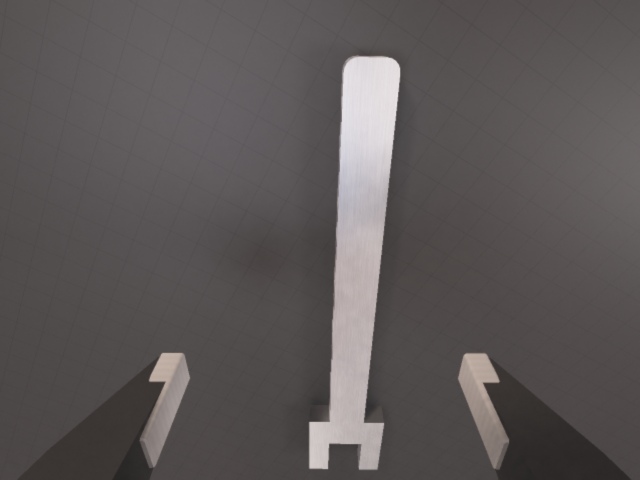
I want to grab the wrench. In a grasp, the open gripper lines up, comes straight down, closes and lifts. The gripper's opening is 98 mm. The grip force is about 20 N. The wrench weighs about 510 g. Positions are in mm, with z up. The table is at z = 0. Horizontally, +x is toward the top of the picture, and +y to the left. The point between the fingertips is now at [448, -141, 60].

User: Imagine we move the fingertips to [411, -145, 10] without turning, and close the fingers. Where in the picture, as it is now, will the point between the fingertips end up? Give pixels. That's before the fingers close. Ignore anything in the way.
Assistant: [331, 345]

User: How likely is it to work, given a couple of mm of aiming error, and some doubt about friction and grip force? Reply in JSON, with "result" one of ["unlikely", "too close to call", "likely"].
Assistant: {"result": "too close to call"}

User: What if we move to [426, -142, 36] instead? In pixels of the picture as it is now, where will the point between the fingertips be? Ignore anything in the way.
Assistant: [324, 362]

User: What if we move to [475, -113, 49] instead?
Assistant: [242, 286]
